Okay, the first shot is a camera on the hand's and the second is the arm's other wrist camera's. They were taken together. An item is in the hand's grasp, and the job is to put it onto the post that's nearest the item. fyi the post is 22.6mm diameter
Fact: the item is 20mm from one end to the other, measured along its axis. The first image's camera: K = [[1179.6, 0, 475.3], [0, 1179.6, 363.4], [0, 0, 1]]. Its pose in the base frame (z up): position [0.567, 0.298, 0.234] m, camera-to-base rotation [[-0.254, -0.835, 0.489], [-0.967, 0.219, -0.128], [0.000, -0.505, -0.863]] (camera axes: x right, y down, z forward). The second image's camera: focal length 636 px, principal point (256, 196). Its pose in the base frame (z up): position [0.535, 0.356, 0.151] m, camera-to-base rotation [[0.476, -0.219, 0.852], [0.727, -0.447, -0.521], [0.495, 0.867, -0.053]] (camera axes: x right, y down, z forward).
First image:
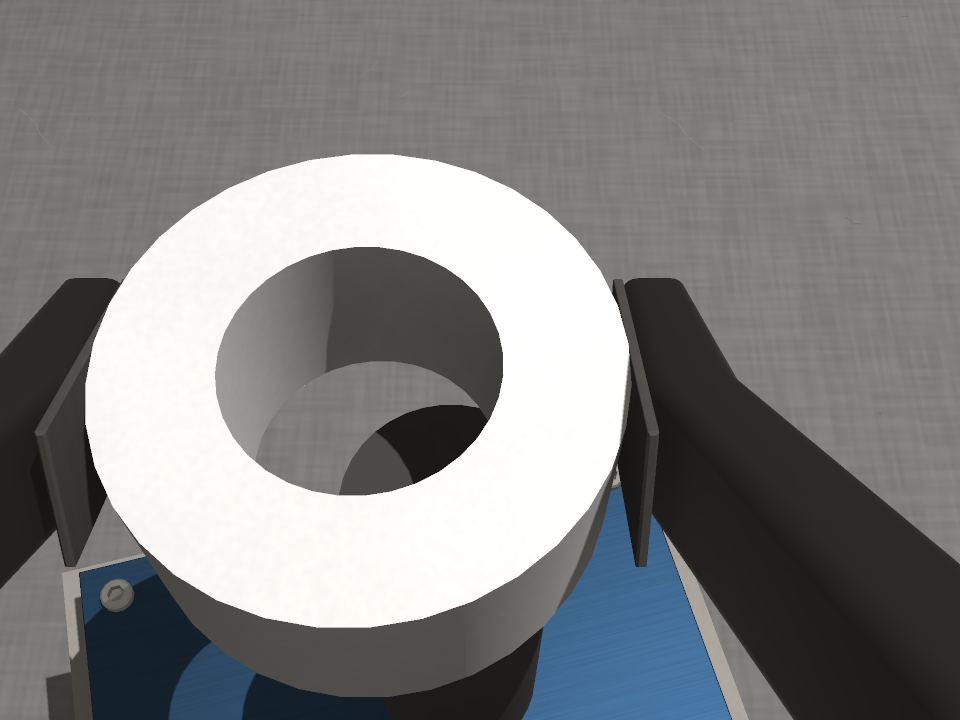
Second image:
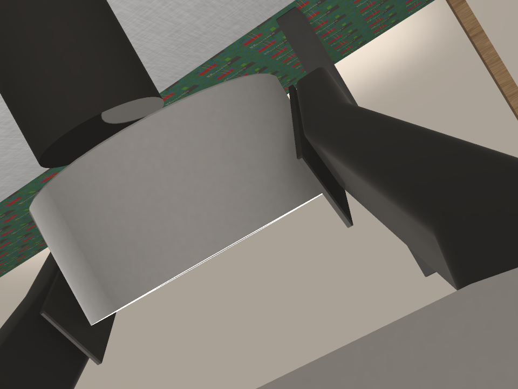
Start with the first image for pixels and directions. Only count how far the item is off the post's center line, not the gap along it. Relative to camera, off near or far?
Far
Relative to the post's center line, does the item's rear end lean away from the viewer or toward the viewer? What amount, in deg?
0.0°
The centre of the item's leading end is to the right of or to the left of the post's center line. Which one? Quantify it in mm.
Left, 6.8 mm
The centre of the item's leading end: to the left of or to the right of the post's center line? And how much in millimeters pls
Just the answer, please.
Left, 6.8 mm
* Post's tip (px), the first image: (449, 502)
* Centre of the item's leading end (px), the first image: (376, 466)
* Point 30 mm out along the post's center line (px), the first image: (442, 349)
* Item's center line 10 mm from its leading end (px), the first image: (368, 418)
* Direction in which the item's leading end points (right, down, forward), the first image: [0.00, 0.51, 0.86]
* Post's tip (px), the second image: (103, 133)
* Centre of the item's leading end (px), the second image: (158, 147)
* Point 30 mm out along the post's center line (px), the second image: (192, 293)
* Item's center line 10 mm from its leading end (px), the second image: (188, 201)
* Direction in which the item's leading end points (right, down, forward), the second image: [-0.50, -0.87, 0.05]
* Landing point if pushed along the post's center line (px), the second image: (138, 111)
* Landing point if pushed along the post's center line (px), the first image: (381, 495)
